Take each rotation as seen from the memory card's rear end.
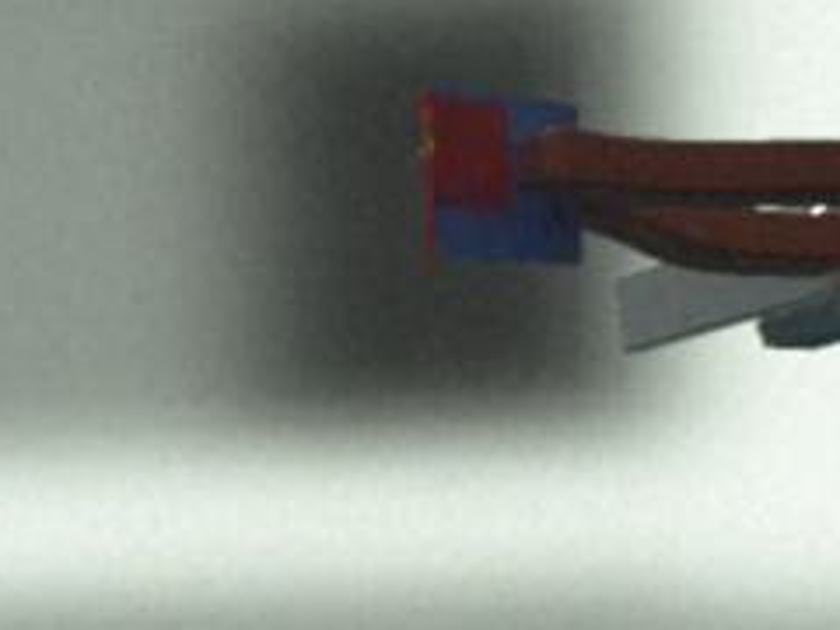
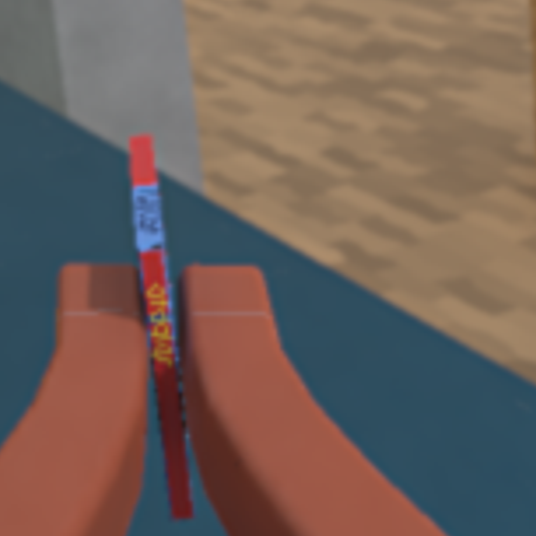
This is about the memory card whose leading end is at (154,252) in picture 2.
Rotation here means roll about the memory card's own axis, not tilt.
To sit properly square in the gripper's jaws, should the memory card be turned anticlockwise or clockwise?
clockwise

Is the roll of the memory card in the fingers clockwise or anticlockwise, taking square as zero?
anticlockwise
